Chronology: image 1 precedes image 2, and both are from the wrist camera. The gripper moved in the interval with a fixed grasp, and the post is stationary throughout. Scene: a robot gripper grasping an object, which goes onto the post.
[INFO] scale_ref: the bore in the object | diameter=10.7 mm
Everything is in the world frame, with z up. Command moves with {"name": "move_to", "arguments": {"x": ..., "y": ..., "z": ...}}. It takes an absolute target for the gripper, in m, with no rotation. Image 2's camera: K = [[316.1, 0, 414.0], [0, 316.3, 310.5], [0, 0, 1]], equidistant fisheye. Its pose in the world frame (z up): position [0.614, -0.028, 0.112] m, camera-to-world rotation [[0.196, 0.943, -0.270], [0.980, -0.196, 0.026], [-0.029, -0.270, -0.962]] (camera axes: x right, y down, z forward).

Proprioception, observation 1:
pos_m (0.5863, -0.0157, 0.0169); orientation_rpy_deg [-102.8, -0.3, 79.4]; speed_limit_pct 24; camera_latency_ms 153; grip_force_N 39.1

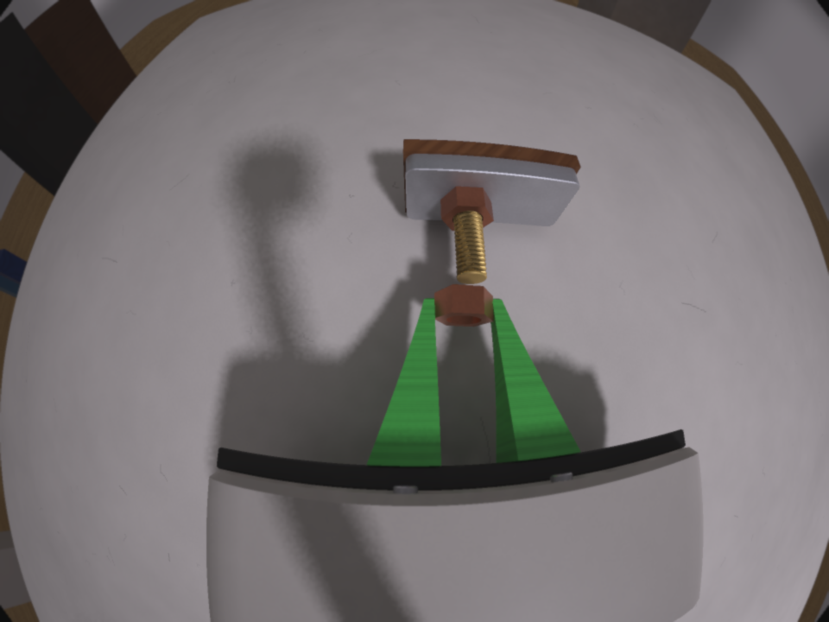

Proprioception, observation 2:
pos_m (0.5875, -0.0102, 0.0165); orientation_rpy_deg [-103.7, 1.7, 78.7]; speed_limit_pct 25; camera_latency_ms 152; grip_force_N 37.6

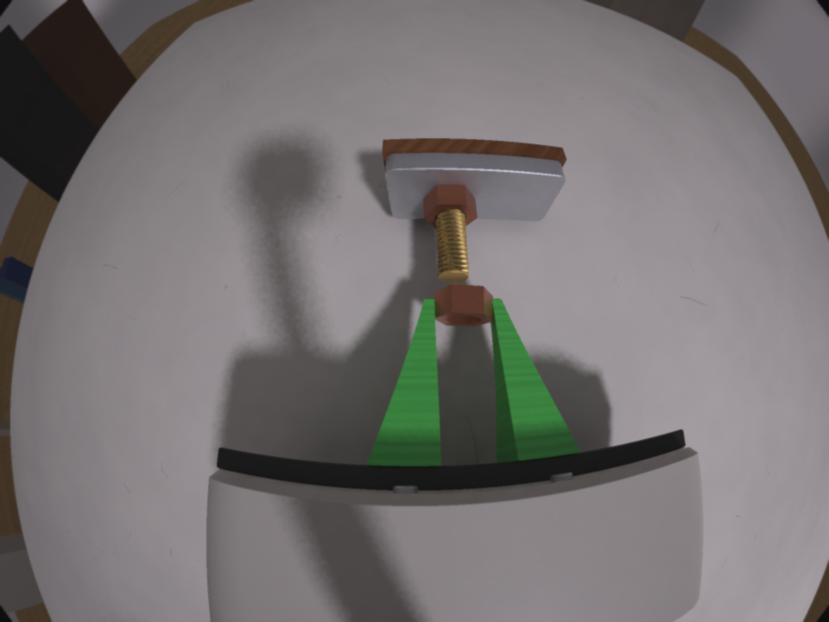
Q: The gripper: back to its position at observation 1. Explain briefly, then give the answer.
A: Now at (0.5875, -0.0102, 0.0165)
Move by (-0.0012, -0.0055, 0.0004)
x: 0.5875 - 0.0012 = 0.5863
y: -0.0102 - 0.0055 = -0.0157
z: 0.0165 + 0.0004 = 0.0169
Final answer: {"name": "move_to", "arguments": {"x": 0.5863, "y": -0.0157, "z": 0.0169}}
